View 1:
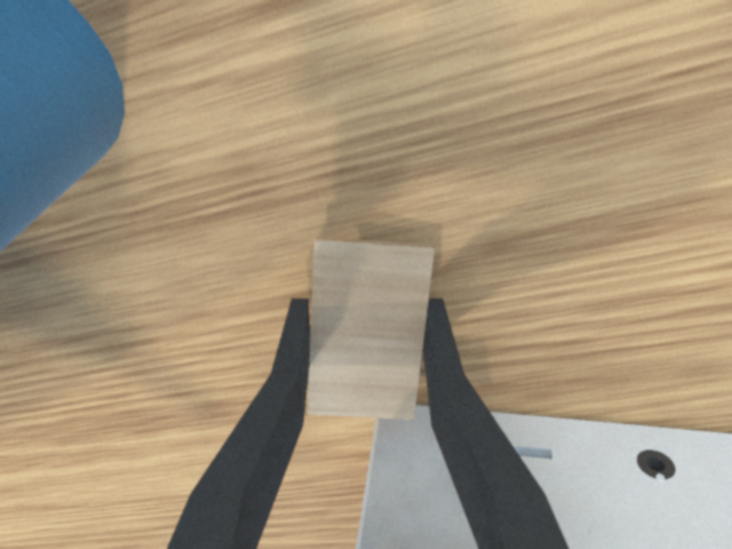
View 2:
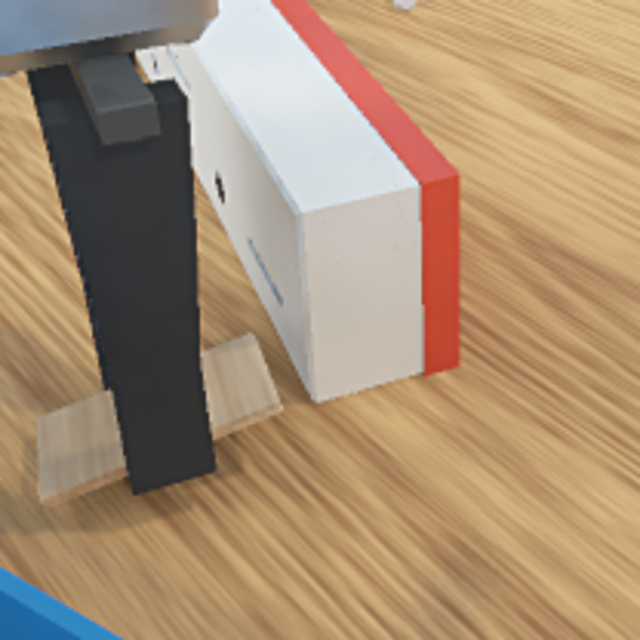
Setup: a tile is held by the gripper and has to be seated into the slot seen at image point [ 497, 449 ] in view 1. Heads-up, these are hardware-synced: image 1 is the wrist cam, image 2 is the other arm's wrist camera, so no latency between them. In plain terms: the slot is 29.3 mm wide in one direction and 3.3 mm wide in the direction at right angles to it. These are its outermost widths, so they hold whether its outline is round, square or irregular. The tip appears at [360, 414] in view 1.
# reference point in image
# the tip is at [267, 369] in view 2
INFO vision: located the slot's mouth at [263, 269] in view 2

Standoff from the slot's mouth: 9.9 mm
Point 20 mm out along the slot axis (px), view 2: [181, 289]
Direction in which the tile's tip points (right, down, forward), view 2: [0.92, -0.35, 0.16]
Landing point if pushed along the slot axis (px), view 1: [361, 439]
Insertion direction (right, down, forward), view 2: [0.93, -0.21, 0.31]
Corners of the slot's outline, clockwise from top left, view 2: [246, 232], [280, 297], [281, 308], [247, 243]
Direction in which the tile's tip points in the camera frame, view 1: [-0.07, 0.91, 0.41]
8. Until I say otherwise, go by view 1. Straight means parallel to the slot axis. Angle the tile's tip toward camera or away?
away
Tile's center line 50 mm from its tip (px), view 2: [39, 462]
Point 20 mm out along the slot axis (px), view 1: [506, 397]
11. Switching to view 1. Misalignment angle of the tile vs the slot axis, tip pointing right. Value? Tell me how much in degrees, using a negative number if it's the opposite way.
-3
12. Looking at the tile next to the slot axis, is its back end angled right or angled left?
Right
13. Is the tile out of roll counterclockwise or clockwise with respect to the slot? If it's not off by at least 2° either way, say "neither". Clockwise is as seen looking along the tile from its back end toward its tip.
Counterclockwise
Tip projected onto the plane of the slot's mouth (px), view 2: [312, 357]
